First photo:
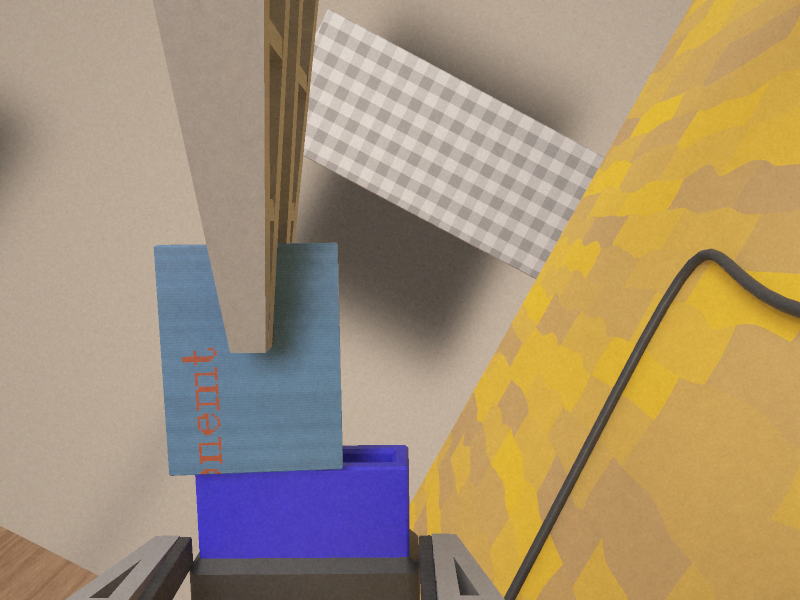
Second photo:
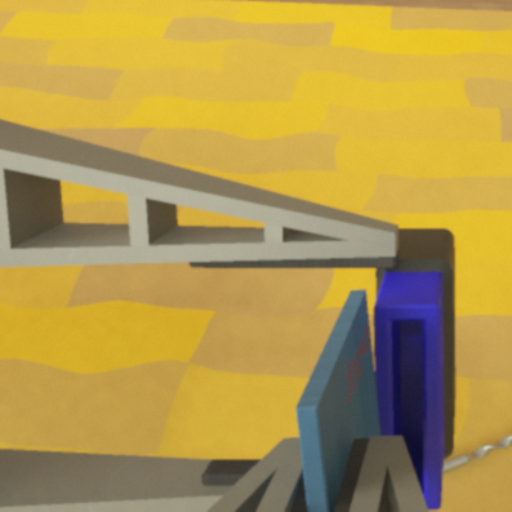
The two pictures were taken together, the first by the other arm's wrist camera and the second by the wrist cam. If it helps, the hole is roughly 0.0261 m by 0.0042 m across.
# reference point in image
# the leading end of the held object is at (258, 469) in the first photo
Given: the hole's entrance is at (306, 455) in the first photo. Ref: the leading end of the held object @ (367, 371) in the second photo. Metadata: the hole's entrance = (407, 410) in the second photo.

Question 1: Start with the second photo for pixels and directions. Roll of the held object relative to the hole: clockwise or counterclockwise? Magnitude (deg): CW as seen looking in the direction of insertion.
4 degrees counterclockwise

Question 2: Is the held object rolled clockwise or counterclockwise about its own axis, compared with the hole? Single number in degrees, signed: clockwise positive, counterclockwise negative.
-4

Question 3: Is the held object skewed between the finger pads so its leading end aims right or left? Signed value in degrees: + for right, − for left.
1

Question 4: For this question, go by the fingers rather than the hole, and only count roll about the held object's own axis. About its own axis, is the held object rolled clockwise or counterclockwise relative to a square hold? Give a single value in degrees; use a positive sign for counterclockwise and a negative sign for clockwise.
4

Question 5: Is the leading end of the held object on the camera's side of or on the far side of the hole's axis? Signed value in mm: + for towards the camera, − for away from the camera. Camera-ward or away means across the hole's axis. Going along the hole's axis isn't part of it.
4.6
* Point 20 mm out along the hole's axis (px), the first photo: (302, 325)
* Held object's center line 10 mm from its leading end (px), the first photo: (254, 402)
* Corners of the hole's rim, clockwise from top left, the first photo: (223, 451), (392, 449), (392, 460), (215, 461)
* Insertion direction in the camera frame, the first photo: [0.01, 0.99, 0.13]
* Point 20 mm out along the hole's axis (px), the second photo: (393, 499)
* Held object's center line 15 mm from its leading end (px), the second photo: (348, 429)
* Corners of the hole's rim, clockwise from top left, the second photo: (391, 322), (421, 322), (423, 496), (394, 496)
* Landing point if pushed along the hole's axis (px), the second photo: (367, 371)
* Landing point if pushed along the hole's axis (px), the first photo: (258, 471)

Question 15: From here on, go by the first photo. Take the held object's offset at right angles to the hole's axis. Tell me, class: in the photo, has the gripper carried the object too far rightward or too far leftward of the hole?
It has carried it too far leftward.

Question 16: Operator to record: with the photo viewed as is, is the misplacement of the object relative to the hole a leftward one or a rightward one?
Leftward

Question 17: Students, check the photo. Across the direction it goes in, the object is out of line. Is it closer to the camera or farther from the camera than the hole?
Closer

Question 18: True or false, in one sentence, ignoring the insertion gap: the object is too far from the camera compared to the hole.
False, it is not too far from the camera.
